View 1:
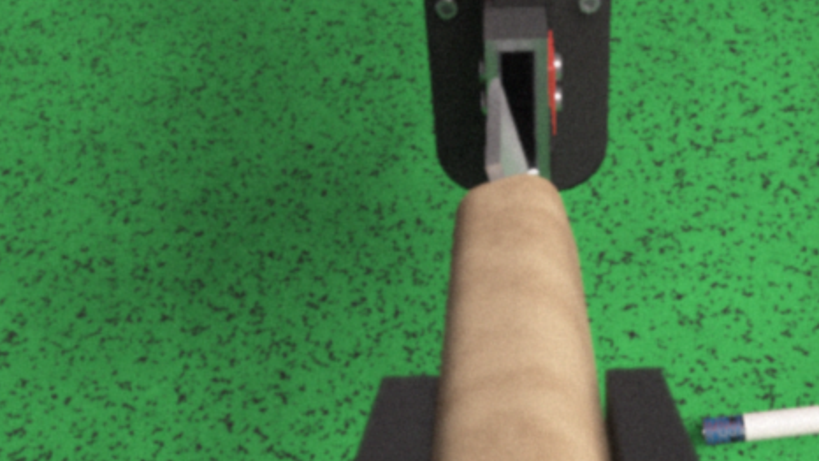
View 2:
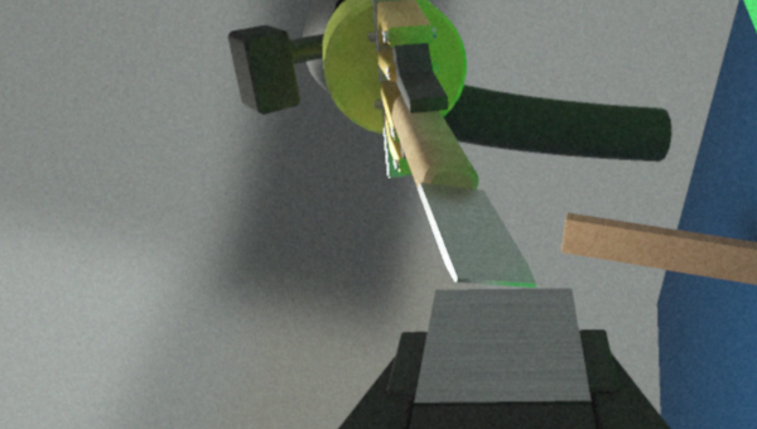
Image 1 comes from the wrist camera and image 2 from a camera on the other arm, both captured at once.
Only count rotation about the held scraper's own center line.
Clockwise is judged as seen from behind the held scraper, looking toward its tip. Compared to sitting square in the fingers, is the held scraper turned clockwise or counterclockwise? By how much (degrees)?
Counterclockwise, 16 degrees

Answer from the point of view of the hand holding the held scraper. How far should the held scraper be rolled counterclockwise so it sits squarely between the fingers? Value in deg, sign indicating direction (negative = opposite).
-16
